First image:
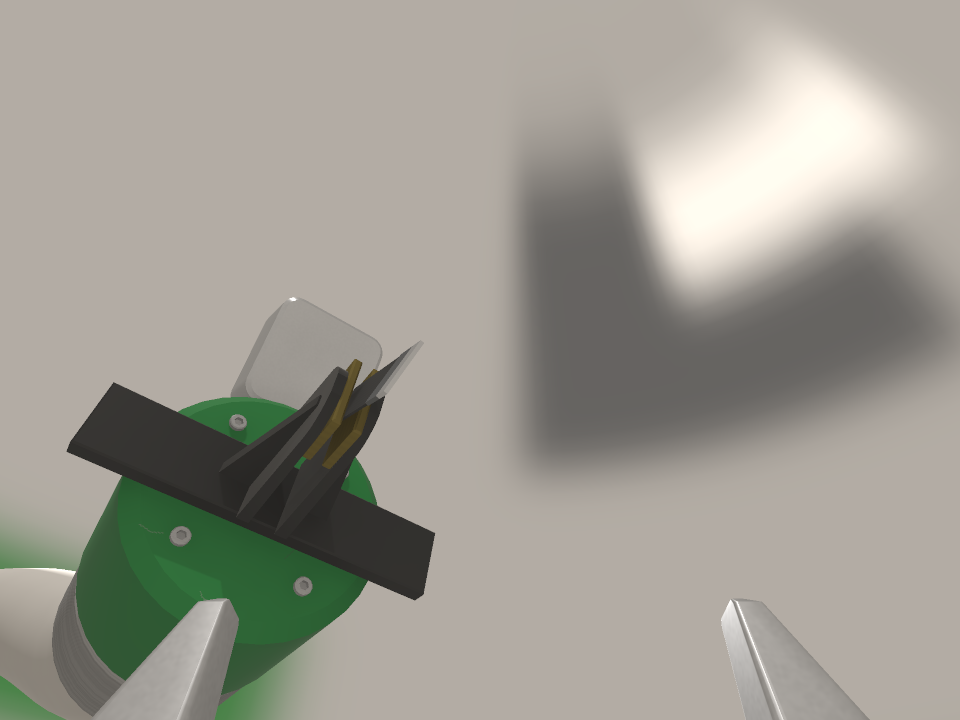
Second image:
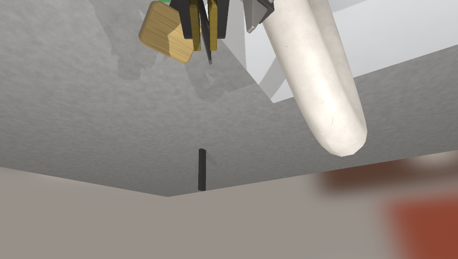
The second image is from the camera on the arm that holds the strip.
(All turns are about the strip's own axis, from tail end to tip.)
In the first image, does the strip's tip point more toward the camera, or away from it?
toward
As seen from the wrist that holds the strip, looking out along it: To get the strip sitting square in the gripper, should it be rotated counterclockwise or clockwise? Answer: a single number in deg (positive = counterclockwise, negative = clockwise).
-12
